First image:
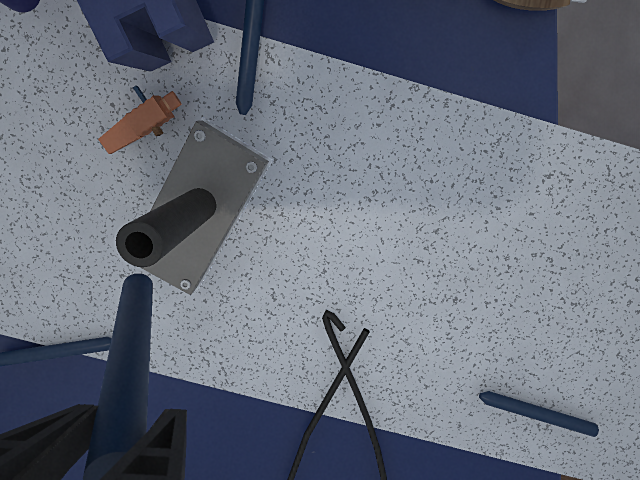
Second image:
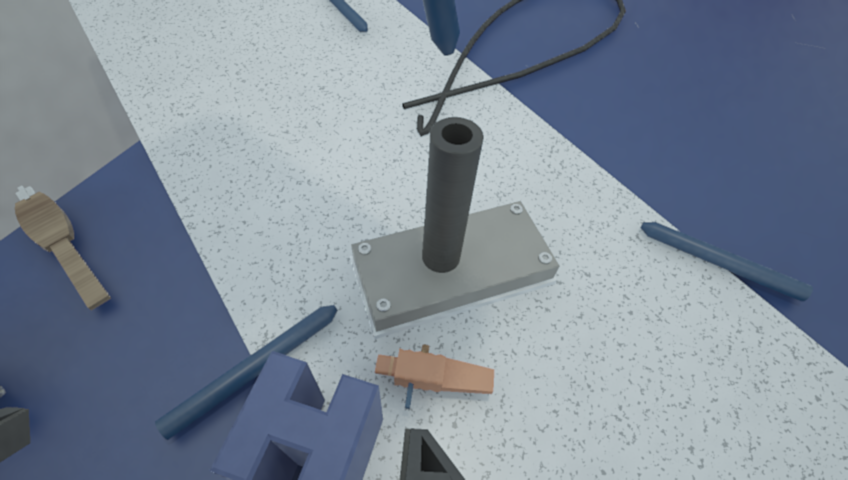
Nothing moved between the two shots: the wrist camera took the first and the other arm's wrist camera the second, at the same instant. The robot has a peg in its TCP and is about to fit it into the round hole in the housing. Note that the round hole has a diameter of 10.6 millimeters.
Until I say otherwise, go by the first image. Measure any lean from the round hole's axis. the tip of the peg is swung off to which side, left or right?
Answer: left

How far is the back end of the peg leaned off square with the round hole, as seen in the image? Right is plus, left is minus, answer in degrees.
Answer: 21°

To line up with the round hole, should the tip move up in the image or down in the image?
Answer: Up

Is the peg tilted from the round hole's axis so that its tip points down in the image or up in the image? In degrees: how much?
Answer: Up, 2 degrees

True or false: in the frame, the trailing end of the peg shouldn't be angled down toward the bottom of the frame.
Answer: True
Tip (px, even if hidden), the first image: [138, 279]
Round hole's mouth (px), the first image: [139, 245]
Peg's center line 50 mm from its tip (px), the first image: [128, 364]
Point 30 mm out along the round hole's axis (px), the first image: [96, 273]
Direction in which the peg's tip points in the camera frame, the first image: [-0.34, -0.30, 0.89]
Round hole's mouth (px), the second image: [457, 133]
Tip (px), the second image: [448, 53]
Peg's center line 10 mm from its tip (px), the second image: [442, 19]
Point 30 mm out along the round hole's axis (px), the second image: [467, 52]
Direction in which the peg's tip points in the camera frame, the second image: [0.22, 0.75, 0.63]
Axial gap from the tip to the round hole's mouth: 23 mm
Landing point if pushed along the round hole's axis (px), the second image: [443, 114]
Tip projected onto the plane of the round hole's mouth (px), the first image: [165, 257]

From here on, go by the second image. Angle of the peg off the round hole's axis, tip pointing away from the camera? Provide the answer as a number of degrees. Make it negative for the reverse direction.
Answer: -14
